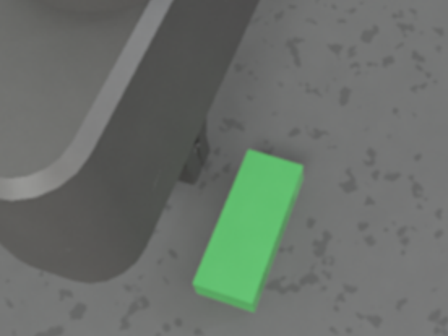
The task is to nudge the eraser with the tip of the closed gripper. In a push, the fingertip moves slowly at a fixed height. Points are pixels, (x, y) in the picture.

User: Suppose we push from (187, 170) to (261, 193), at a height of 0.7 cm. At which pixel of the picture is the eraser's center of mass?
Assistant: (251, 228)

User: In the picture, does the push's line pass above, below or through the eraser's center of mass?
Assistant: Above it

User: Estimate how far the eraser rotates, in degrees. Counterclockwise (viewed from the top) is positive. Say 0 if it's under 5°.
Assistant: -27
